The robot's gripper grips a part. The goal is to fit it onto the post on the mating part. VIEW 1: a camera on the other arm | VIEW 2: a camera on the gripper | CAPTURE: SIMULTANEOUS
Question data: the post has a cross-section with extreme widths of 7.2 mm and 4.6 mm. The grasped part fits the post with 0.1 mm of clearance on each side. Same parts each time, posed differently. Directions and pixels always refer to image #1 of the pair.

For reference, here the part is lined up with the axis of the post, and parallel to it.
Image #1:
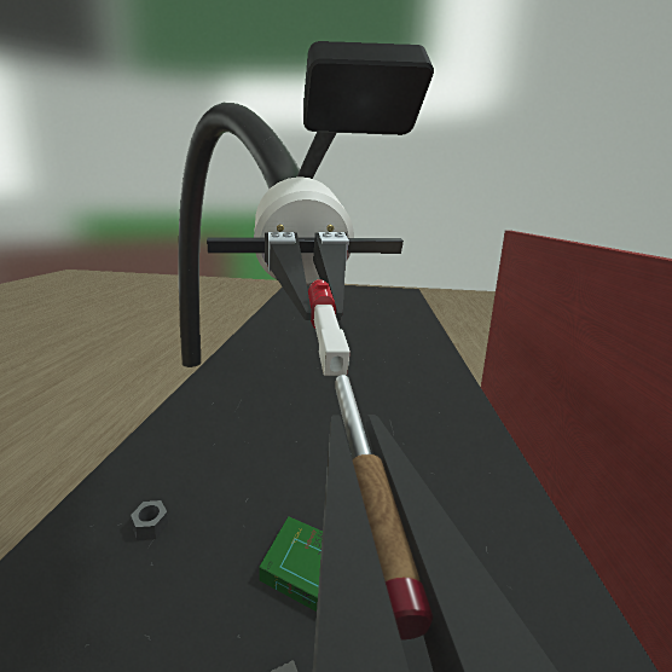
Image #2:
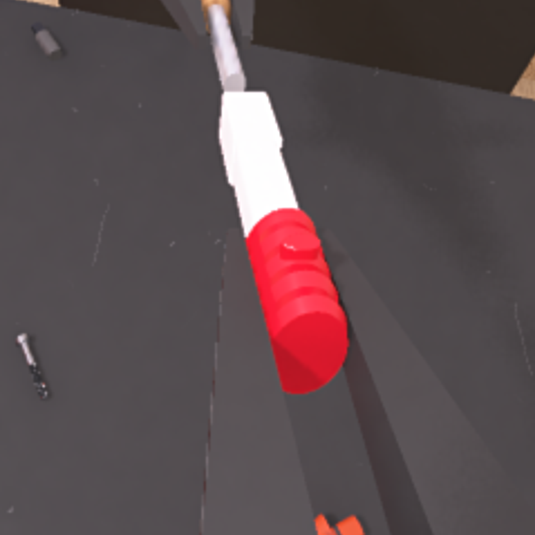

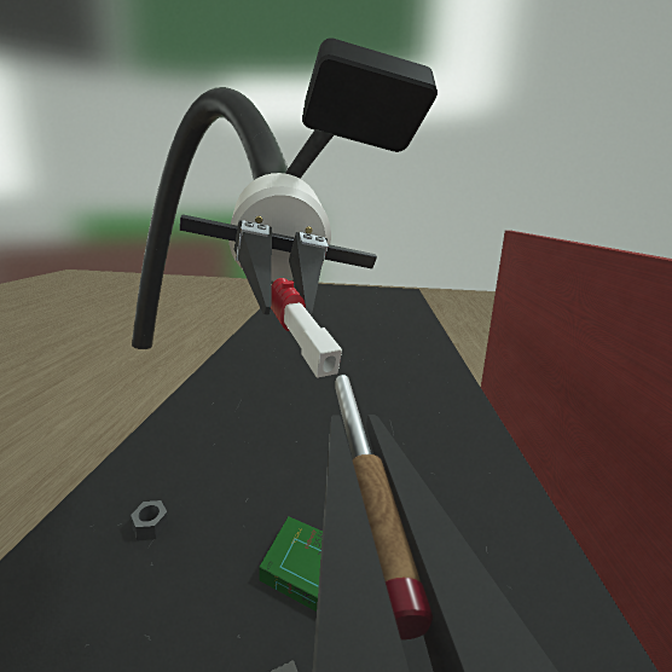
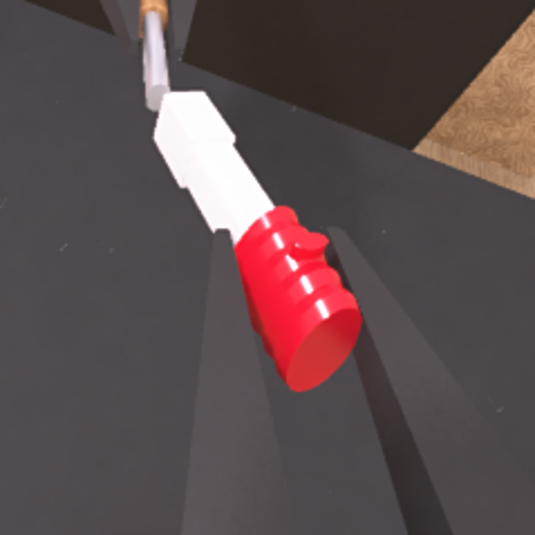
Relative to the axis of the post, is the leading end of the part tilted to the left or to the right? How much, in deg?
16.7° right

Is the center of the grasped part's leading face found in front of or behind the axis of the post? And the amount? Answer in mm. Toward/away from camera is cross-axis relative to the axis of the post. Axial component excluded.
2.9 mm in front

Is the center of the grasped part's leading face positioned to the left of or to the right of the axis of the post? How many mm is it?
2.6 mm left

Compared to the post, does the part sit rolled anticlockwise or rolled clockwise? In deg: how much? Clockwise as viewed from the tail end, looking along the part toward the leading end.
2.3° anticlockwise

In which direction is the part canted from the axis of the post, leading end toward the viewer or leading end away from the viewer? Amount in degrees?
6.6° away

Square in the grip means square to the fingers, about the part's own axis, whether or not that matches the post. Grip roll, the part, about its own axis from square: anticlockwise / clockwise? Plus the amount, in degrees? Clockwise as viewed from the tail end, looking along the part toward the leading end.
9.9° clockwise

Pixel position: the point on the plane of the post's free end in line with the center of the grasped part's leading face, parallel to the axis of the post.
(332, 378)

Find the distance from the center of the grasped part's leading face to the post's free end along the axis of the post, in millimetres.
7.8

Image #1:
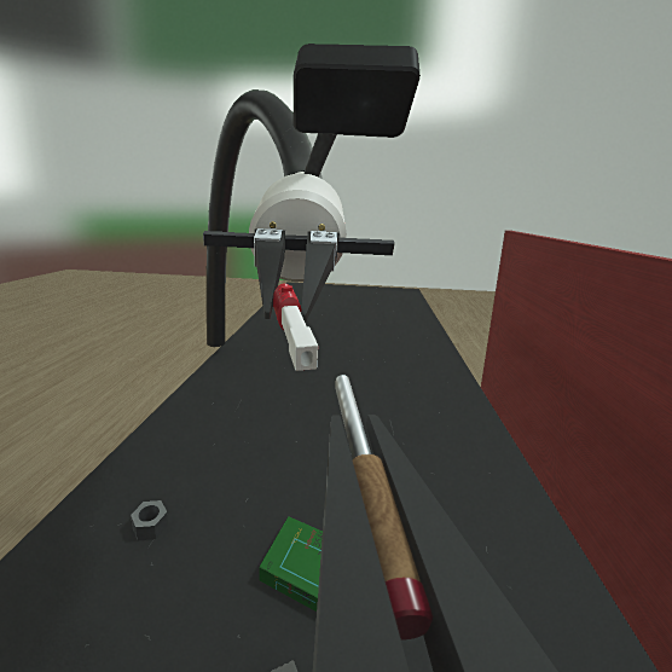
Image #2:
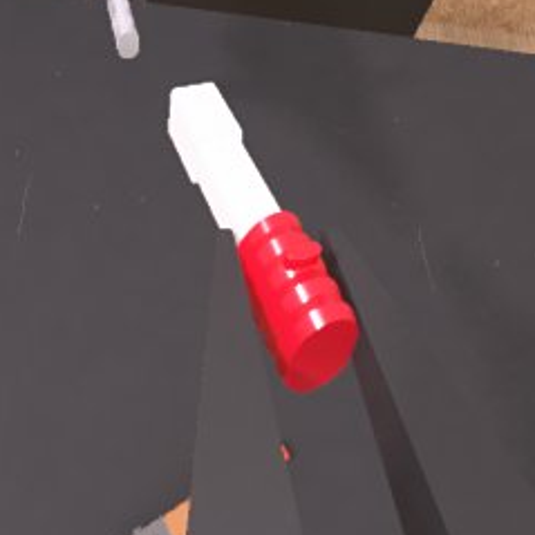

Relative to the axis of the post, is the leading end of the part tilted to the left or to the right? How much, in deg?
7.8° right

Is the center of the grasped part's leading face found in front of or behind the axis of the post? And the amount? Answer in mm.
1.2 mm behind

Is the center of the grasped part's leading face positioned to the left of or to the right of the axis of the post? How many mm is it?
10.9 mm left

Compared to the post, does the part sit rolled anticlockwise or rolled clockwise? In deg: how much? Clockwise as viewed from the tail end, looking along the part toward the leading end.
0.4° clockwise

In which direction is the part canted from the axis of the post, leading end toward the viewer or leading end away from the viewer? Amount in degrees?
0.7° toward

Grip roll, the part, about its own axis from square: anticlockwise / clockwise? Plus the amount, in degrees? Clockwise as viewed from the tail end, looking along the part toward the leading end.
1.1° clockwise

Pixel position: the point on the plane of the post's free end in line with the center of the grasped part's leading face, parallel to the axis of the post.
(312, 391)

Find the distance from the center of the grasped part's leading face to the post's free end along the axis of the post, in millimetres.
18.5
